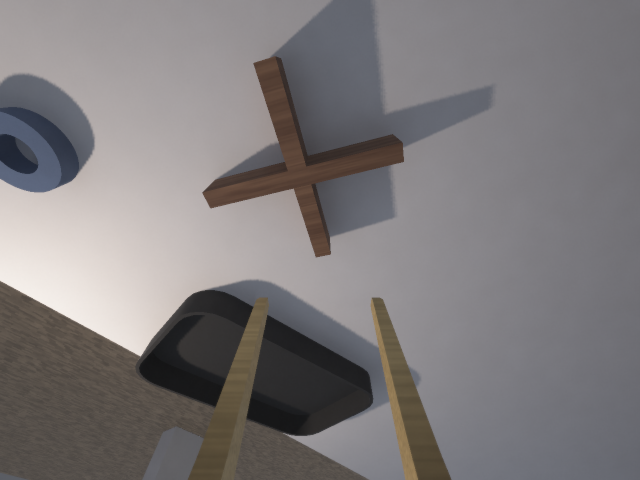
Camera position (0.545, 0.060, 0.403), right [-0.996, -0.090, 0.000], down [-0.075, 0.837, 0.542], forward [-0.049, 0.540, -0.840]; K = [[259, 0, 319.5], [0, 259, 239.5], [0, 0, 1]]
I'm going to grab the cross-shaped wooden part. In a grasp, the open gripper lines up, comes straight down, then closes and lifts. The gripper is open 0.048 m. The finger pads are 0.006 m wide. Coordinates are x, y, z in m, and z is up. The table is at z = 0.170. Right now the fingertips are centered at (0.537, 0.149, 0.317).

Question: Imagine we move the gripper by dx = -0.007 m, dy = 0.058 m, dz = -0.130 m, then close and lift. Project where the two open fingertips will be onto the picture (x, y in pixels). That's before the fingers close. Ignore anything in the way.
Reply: (297, 247) and (345, 247)

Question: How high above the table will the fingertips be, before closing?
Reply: 0.017 m

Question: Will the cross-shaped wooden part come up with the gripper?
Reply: Yes
